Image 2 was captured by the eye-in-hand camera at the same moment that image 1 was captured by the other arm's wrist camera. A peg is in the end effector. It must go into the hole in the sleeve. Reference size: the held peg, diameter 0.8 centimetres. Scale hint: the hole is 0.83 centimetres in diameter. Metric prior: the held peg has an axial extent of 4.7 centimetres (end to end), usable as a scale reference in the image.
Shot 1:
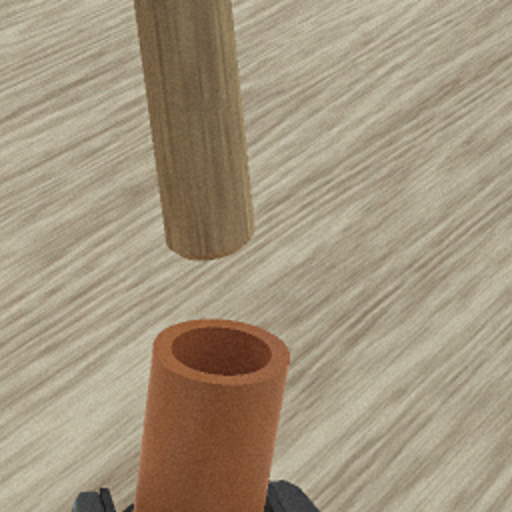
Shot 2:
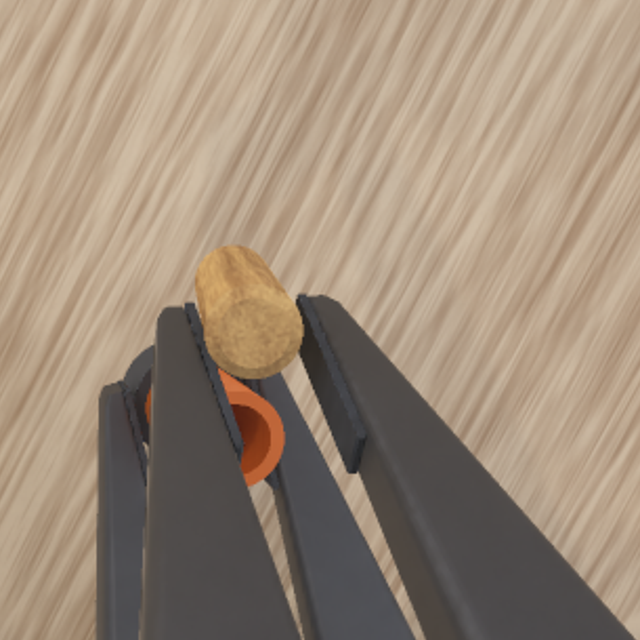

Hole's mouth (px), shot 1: [221, 350]
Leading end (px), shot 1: [211, 247]
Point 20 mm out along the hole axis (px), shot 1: [254, 121]
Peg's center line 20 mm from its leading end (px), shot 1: [185, 32]
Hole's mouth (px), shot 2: [234, 440]
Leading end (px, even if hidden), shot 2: [232, 281]
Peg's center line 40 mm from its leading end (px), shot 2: [250, 323]
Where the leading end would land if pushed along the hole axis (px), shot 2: [230, 280]
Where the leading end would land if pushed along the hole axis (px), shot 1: [210, 255]
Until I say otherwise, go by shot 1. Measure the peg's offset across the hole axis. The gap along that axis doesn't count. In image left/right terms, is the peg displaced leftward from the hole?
Yes
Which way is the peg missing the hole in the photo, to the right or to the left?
It's missing it to the left.
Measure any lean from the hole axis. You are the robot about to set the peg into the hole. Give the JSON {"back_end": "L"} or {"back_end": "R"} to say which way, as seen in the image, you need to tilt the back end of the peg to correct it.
{"back_end": "R"}
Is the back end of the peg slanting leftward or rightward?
It slants leftward.
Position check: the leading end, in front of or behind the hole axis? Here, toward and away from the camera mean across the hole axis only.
Behind
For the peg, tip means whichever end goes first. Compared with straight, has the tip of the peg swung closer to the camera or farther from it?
closer
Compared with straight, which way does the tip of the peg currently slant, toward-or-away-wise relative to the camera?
Toward the camera
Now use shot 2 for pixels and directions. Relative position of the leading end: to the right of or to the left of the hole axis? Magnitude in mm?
Left, 1.4 mm
